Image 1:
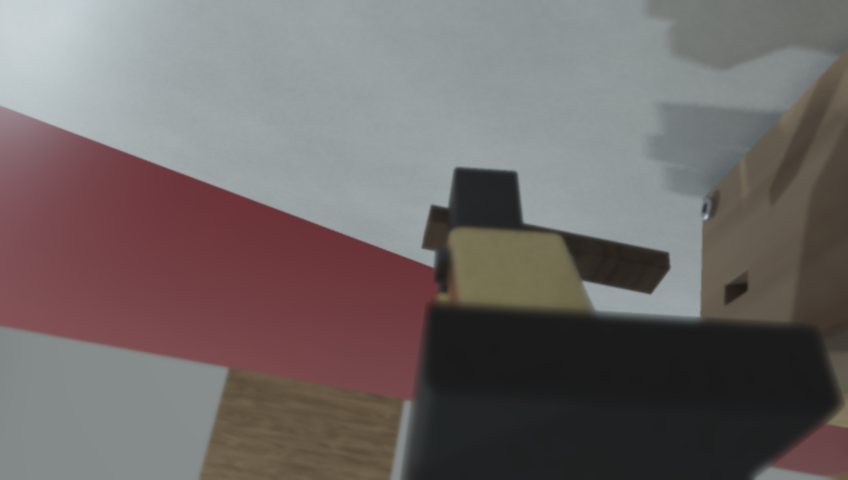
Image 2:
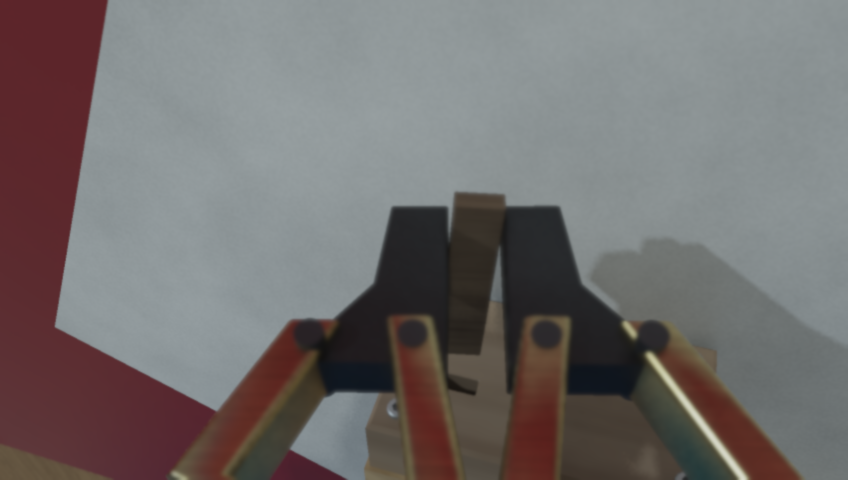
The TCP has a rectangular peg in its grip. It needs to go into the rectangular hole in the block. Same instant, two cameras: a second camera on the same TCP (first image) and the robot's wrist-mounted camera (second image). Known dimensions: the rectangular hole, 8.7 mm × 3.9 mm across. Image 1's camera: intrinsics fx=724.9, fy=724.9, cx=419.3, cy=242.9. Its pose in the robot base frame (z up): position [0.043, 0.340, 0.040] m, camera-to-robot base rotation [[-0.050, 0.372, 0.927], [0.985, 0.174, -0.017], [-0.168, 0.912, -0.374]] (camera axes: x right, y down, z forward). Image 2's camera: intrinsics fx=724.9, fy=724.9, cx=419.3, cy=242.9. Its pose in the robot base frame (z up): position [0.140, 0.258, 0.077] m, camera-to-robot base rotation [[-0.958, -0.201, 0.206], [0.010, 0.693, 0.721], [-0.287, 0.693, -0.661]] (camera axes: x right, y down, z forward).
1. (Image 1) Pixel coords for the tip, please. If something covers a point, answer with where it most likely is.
(659, 273)
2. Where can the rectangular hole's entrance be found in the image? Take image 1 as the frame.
(735, 287)
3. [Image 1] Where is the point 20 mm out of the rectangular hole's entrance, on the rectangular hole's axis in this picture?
(620, 267)
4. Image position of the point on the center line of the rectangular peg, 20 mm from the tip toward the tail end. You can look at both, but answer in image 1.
(546, 251)
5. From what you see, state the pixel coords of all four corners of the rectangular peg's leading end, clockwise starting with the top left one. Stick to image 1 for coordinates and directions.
(669, 251), (670, 268), (650, 295), (649, 278)
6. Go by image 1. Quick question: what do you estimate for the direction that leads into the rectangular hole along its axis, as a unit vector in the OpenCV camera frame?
[0.98, 0.17, -0.02]
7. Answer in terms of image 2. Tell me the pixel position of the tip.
(459, 347)
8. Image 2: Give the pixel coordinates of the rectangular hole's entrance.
(458, 383)
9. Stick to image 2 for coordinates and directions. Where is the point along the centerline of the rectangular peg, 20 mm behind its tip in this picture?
(468, 284)
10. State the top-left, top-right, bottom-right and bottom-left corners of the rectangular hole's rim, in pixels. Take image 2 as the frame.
(441, 371), (479, 380), (475, 395), (436, 385)
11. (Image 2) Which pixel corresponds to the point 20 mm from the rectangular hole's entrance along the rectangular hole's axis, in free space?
(461, 327)
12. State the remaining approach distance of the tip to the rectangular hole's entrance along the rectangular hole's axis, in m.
0.013 m
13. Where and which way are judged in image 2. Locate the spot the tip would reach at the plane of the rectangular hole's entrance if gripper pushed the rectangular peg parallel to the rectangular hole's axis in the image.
(457, 382)
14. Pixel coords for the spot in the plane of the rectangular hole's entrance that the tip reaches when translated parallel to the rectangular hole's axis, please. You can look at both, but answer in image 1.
(735, 287)
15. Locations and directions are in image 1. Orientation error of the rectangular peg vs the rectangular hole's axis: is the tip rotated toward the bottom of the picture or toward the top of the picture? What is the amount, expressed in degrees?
1° down
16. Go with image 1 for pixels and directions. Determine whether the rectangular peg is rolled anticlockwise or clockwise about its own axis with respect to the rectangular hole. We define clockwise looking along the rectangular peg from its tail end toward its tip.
anticlockwise
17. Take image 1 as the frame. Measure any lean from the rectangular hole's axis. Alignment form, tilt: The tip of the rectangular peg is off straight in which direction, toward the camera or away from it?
The tip is off straight by 3° away from the camera.
